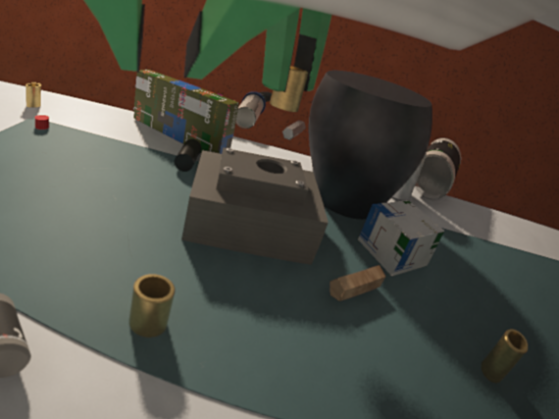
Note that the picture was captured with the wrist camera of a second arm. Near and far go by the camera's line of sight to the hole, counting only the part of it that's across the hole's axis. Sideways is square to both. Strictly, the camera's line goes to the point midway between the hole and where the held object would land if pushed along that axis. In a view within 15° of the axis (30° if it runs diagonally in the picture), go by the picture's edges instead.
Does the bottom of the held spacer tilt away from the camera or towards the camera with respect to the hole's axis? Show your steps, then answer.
If it were straight, the held spacer would be seen about 75° from end-on
It's seen about 79° from end-on
Its rear end leans 79 - 75 = 4° away from the camera, so its bottom points towards the camera
So: Towards

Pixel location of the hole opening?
[271, 166]

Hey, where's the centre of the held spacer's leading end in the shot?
[284, 106]

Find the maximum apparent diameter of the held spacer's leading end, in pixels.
29 px

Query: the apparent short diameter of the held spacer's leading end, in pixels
6 px

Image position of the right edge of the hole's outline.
[285, 169]

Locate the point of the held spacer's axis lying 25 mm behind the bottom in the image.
[293, 71]

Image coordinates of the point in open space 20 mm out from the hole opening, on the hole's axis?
[277, 140]

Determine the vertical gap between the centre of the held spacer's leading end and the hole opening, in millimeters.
44.8 mm

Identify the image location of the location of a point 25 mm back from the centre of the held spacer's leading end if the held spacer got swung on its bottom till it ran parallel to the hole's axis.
[290, 71]

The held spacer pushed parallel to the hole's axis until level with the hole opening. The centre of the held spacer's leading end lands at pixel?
[270, 166]
